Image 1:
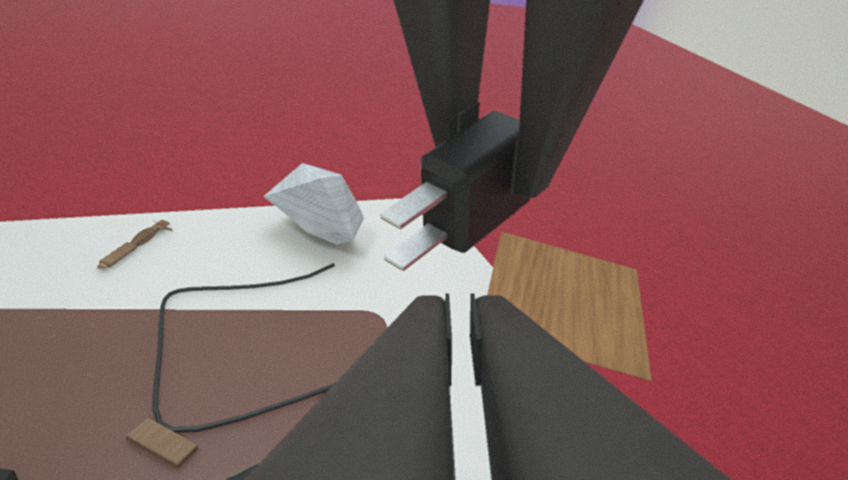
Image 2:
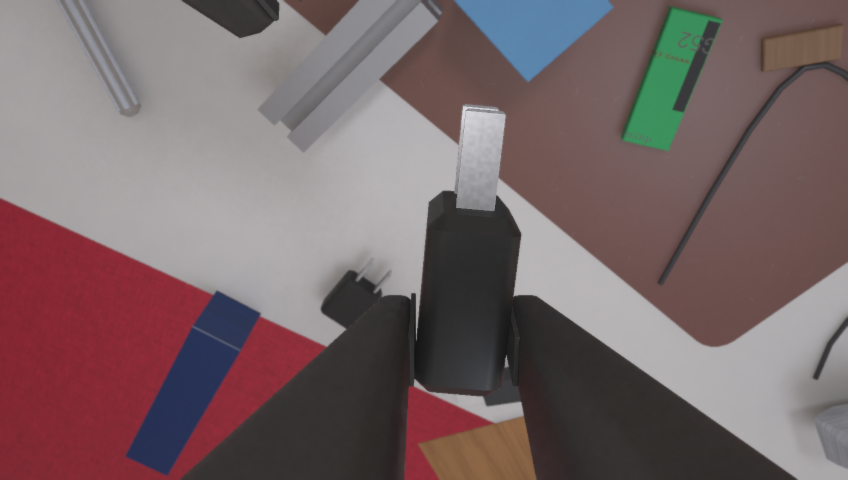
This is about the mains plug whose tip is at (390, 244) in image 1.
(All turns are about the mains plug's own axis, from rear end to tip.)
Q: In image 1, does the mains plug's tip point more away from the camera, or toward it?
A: toward
